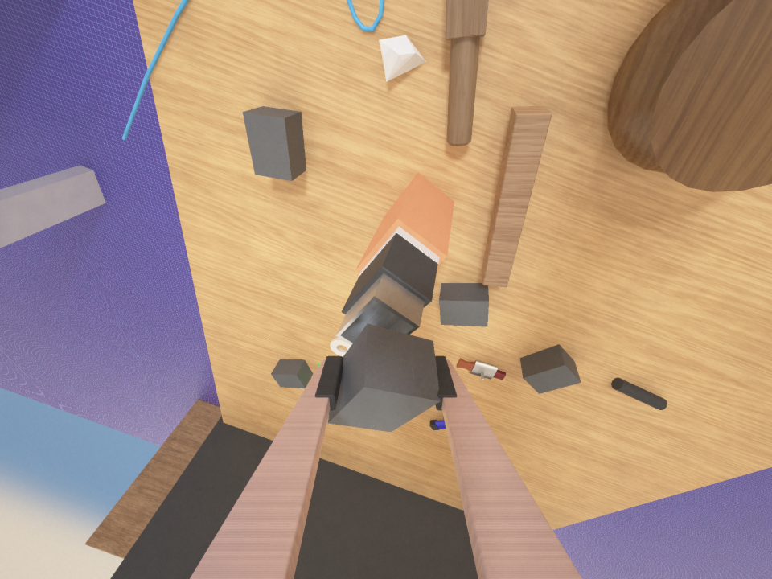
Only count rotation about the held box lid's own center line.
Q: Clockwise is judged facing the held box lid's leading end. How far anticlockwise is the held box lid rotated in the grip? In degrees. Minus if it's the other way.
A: +25
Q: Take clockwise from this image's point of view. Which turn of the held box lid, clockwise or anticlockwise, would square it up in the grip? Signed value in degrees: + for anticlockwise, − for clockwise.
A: +25
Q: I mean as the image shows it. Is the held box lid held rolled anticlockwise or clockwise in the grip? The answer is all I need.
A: clockwise
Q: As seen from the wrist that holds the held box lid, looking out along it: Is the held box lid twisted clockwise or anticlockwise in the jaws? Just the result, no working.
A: clockwise
